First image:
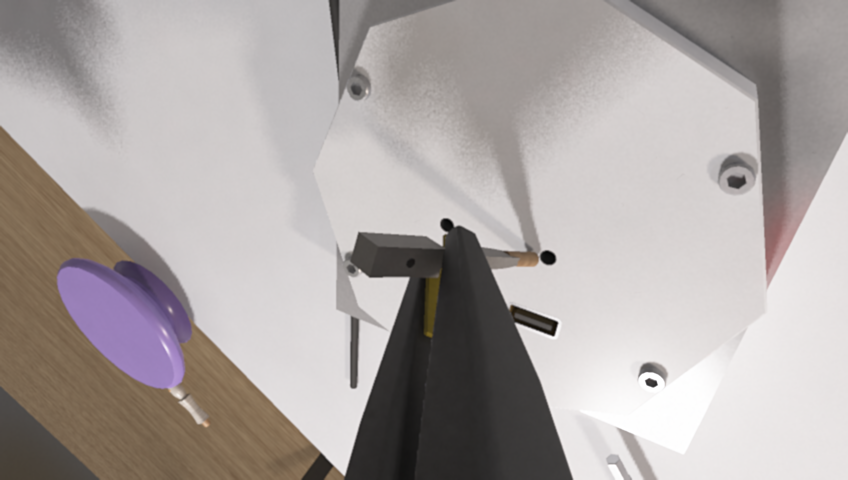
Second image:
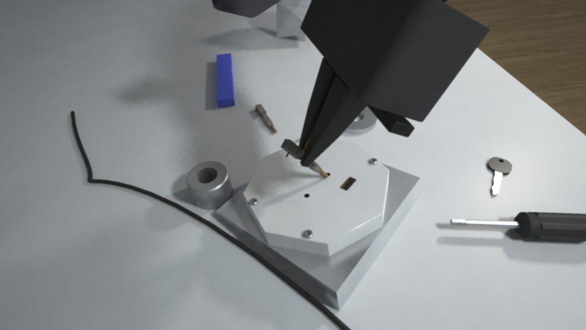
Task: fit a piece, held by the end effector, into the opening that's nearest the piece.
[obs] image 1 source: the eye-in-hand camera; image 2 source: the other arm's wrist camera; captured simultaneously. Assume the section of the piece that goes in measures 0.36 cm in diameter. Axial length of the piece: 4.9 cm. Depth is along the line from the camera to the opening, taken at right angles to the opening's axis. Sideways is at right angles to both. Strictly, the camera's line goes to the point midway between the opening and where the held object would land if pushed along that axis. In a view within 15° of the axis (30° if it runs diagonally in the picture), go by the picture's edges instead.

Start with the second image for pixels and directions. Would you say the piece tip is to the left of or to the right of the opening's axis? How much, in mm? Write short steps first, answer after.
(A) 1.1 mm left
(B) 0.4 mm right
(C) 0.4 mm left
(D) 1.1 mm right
Tip at [326, 176], opening at [327, 174]
Gap along the axis ≈ 1.0 mm
Pushed straight in, it lands at [326, 177]
Its miss has a component of 1.5 px left
Scale that way ≈ 1.31 px/mm
Offset = 1.5 / 1.31 = 1.1 mm
=> A
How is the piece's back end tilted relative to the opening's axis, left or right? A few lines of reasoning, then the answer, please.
Tip at [326, 176]
30 mm back along its center line: [302, 157]
If it were straight, that would be at [323, 145]
The difference has a component of 21.9 px left
At about 1.42 px/mm, that's 21.9 / 1.42 = 15.4 mm
Its back end leans asin(15.4 / 30) = 31° that way, so its tip points right
=> Left
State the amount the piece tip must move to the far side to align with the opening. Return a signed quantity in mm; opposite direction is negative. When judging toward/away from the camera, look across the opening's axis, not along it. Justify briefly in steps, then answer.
The second image: tip at [326, 176], opening at [327, 174]
The first image: tip at [533, 259], opening at [548, 257]
Let g be the gap along the axis, d the offset away from the second image's camera, and s the offset to the right in the second image
s ≈ -1.2 mm
In the second image it looks -1.3 mm out along the axis: 0.73 g + 0.69 d = -1.3
In the first image it looks 2.1 mm out along the axis: 0.51 g - 0.7 d + 0.49 s = 2.1
Solving: g = 1.1 mm, d = -3.0 mm
=> 3.0
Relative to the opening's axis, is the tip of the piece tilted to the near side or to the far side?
Far side
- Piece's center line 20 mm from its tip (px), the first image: [474, 257]
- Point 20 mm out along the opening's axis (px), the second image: [325, 154]
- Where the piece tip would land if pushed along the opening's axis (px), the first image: [534, 257]
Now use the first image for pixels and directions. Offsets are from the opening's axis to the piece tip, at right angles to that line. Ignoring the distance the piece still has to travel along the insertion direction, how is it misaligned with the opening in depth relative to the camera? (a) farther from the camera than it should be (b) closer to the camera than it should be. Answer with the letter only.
a
